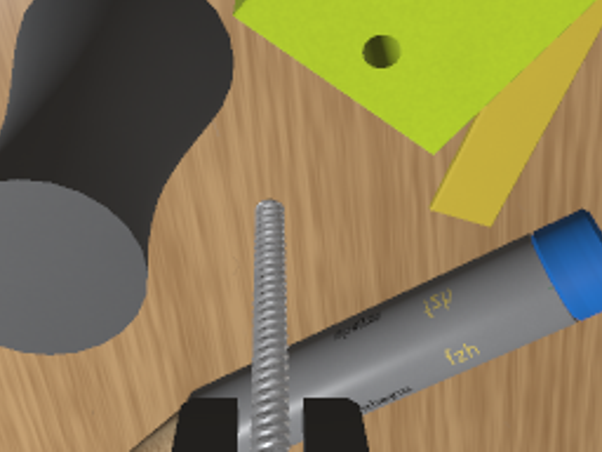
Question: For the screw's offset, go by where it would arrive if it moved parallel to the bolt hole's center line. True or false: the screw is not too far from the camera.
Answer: False
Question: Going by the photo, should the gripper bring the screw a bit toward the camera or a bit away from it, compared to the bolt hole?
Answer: A bit toward the camera, 16.4 mm.
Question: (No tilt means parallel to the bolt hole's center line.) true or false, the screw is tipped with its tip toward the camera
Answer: true
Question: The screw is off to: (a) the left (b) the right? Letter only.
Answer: a
